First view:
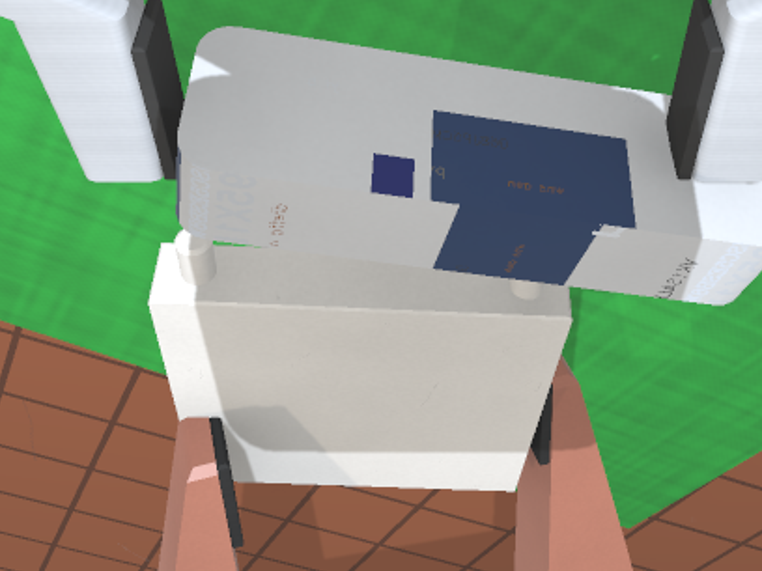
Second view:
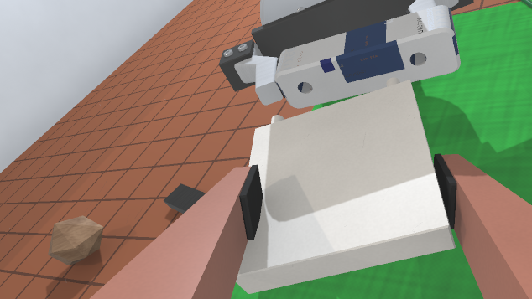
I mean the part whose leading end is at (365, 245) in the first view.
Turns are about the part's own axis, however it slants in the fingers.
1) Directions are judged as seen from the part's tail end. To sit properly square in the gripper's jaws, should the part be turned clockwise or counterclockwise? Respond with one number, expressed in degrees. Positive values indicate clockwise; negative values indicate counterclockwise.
17.1
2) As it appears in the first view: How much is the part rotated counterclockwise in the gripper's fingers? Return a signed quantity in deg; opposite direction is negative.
-17.1
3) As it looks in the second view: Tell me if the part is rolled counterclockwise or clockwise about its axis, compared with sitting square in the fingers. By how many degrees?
Counterclockwise, 17.1 degrees
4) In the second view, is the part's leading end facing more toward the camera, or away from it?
Away
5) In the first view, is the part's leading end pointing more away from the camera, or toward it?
Toward
